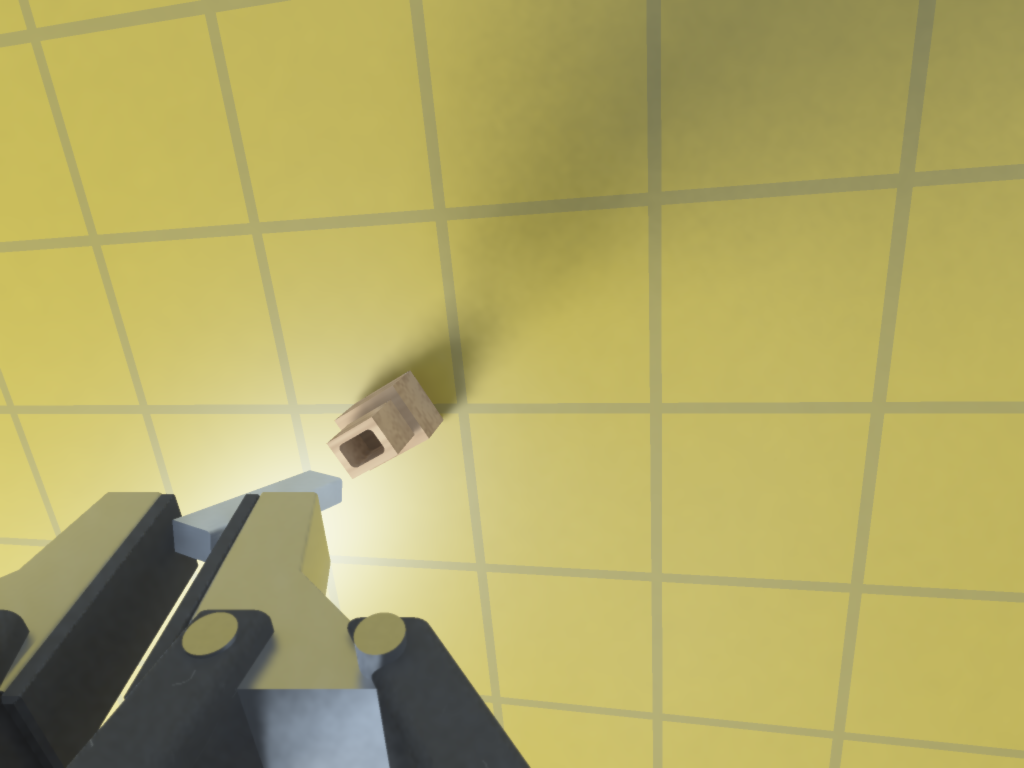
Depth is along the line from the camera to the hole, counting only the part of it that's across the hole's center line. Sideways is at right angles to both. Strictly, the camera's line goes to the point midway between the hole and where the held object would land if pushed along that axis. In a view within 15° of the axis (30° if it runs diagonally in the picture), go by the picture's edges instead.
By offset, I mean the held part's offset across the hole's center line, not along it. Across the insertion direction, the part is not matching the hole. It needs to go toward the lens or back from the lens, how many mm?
Toward the lens, 1.1 mm.

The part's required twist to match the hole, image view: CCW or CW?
CCW

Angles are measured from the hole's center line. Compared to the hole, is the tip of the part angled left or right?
Right.

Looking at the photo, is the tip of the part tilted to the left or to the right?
To the right.
